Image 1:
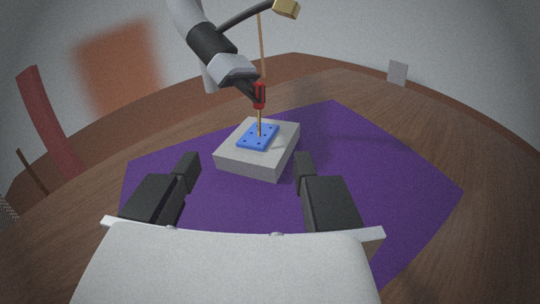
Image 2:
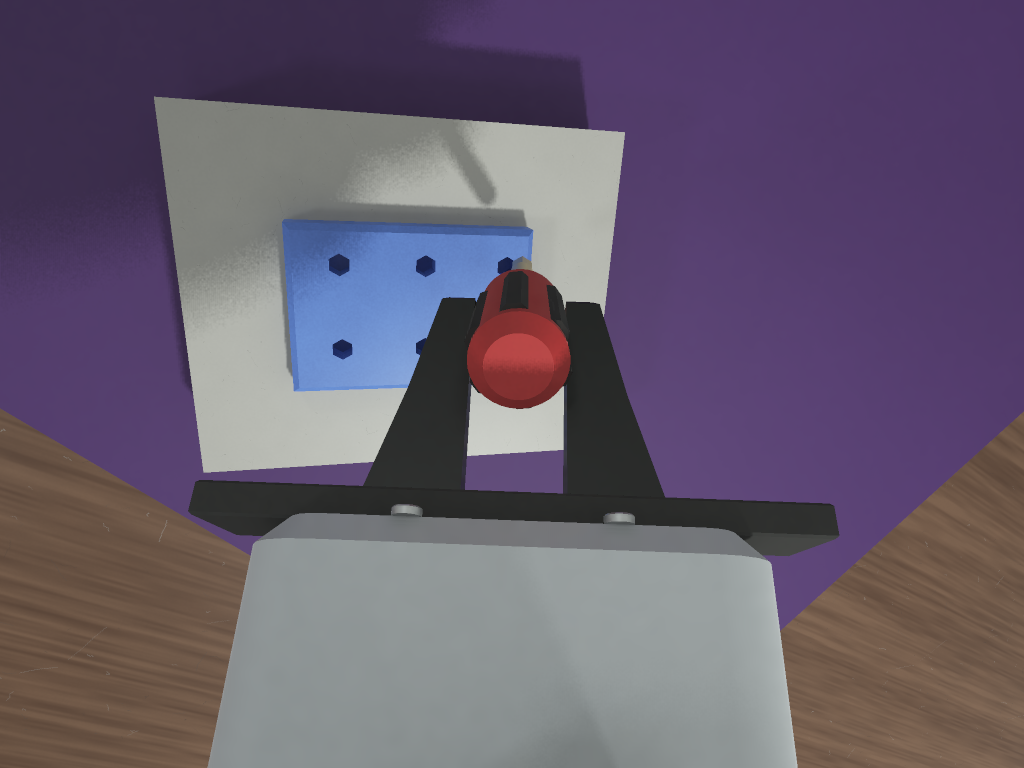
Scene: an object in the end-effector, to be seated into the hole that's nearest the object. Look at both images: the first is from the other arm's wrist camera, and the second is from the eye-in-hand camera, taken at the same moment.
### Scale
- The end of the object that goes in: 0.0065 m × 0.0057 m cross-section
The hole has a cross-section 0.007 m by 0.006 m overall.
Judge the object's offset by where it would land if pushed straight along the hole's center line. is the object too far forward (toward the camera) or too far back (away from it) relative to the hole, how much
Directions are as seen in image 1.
too far forward, 2.3 mm

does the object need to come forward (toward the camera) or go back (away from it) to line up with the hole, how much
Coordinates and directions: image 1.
back, 2.3 mm

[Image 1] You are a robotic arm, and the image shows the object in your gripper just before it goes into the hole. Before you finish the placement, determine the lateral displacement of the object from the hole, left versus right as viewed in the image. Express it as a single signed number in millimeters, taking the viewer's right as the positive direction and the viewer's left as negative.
+2.3 mm

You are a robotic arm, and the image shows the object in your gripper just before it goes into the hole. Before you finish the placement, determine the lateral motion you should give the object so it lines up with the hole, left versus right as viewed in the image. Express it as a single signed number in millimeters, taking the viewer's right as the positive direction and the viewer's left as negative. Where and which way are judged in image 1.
-2.3 mm

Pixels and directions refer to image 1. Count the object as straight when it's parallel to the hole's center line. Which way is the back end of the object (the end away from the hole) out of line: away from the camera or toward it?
Away from the camera

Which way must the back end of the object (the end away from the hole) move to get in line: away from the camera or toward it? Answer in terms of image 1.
Toward it
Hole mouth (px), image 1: (258, 143)
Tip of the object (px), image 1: (259, 136)
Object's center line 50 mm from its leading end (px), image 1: (258, 106)
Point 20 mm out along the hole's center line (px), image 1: (257, 133)
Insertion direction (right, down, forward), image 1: [0.08, 0.79, 0.61]
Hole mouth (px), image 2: (506, 267)
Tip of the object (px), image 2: (522, 266)
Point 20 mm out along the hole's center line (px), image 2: (522, 280)
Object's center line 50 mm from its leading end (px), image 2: (520, 310)
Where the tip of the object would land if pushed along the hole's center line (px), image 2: (509, 257)
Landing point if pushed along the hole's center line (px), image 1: (260, 144)

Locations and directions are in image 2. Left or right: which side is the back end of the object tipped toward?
Left

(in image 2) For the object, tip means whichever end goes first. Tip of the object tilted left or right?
Right

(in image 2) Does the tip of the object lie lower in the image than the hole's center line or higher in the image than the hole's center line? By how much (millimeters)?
Higher, 3.1 mm
